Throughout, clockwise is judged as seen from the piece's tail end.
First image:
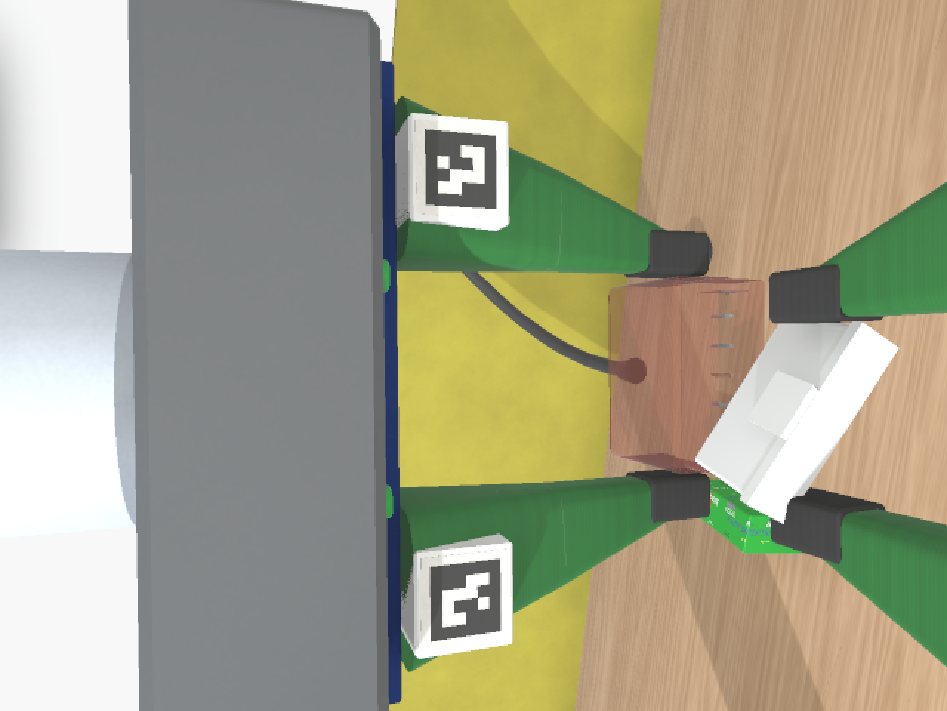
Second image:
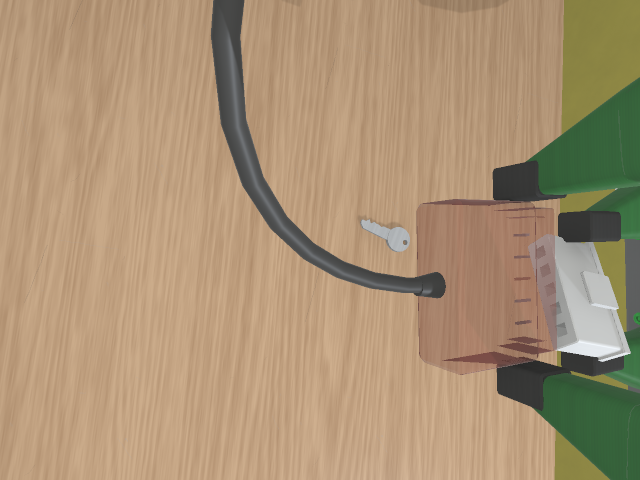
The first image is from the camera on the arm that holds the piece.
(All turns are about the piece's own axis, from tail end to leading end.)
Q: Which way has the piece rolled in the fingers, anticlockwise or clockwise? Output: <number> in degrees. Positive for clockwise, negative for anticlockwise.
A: 28
